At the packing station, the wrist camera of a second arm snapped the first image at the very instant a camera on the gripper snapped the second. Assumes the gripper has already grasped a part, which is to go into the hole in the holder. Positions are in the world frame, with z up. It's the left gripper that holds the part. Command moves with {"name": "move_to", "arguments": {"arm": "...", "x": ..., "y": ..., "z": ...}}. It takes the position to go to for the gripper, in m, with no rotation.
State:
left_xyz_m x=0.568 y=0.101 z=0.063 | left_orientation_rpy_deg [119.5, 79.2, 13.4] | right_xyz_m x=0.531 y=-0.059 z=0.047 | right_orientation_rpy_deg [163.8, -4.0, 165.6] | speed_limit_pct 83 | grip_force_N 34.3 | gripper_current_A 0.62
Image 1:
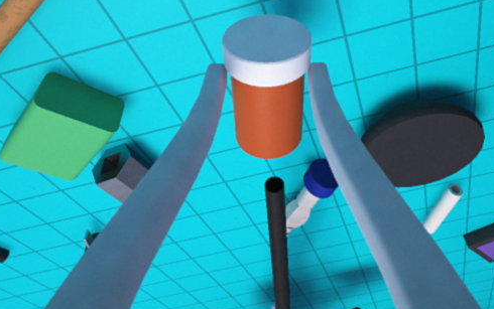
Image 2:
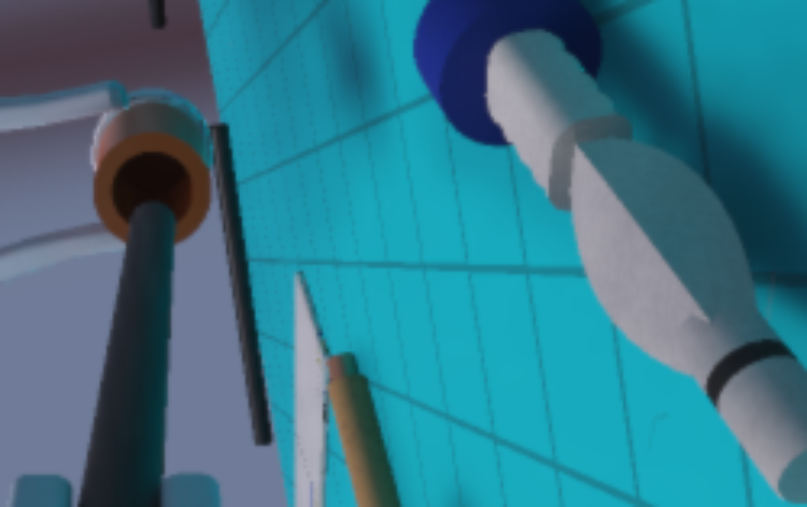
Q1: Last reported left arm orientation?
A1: [119.5, 79.2, 13.4]
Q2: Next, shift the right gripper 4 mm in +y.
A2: {"name": "move_to", "arguments": {"arm": "right", "x": 0.531, "y": -0.055, "z": 0.047}}
